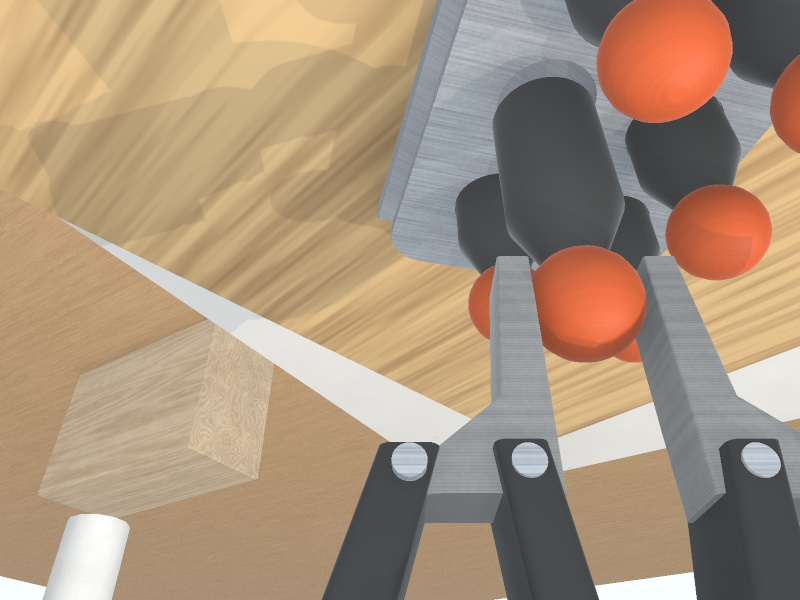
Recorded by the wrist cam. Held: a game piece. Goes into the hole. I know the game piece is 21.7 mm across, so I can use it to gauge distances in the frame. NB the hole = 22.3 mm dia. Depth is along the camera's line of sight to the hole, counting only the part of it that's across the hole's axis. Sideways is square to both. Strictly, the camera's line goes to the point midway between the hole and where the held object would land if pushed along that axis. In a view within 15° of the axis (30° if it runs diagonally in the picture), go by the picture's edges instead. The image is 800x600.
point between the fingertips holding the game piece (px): [578, 278]
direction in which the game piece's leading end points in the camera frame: [0.00, -0.79, 0.61]
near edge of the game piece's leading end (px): [533, 80]

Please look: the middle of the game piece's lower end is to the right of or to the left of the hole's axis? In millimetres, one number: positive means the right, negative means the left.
-1

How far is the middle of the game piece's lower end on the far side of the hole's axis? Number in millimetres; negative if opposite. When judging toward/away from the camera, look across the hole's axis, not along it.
-3

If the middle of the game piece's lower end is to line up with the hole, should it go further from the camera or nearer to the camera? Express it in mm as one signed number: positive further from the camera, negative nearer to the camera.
3
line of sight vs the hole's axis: 37°
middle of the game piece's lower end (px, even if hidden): [543, 120]
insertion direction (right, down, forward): [0.00, -0.79, 0.61]
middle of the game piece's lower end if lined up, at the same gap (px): [552, 130]
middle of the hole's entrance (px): [546, 104]
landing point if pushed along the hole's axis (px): [537, 93]
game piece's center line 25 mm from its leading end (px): [561, 201]
